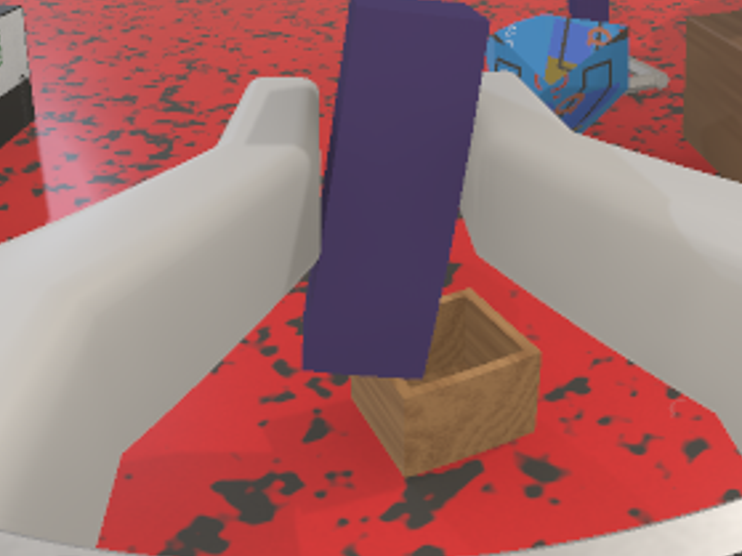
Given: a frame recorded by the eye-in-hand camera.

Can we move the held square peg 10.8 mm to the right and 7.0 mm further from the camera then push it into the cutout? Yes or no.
No. Tilt the held square peg's tail end 10 degrees to the left and 5 degrees nearer to the camera, pivoting on its leading end. Twist it 18 degrees anticlockwise, as seen from its tail end. Then make that move, and guide it straight in.
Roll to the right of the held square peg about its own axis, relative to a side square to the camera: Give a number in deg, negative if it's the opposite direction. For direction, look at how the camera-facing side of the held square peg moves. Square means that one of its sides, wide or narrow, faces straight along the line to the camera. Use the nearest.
8
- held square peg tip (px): (359, 345)
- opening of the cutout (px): (440, 338)
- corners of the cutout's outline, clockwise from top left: (362, 324), (465, 295), (524, 350), (410, 387)
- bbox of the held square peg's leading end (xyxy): [301, 312, 422, 379]
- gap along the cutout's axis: 4.7 mm
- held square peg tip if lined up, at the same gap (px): (441, 313)
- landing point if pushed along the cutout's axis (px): (360, 371)
